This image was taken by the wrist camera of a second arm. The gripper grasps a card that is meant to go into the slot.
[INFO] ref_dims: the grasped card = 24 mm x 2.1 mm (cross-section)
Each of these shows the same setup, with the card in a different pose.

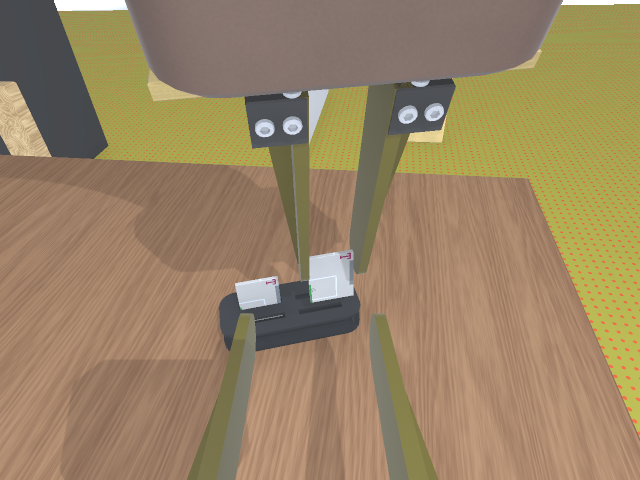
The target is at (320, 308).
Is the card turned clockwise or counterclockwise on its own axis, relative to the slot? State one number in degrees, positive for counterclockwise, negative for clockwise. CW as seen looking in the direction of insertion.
-2
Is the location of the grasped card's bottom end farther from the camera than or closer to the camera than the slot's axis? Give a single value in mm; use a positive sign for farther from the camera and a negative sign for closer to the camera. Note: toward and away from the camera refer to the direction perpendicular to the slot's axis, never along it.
-4
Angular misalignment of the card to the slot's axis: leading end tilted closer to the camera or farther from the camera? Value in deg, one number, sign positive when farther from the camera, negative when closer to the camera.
0
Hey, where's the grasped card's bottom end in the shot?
(331, 297)
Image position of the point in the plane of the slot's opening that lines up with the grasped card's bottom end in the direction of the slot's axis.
(332, 312)

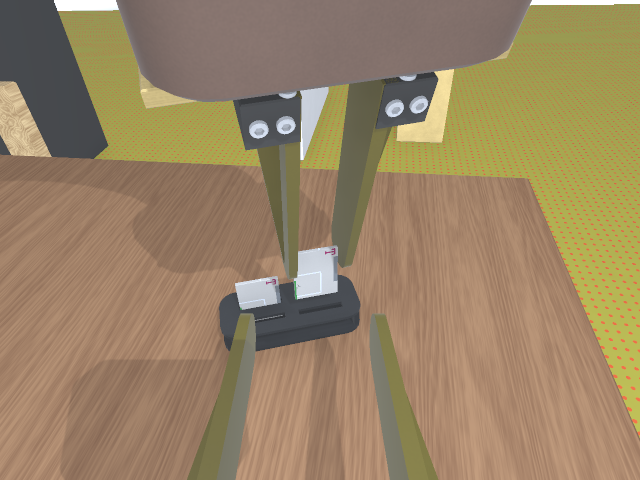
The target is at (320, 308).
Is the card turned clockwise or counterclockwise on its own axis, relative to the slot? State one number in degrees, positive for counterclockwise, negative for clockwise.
+1
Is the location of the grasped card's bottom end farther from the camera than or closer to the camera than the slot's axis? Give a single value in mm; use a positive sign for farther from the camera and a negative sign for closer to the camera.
-1
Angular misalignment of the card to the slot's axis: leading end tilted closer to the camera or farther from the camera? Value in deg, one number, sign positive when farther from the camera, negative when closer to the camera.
-2
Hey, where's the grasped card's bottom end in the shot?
(316, 294)
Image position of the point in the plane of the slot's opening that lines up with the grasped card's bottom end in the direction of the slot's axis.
(316, 309)
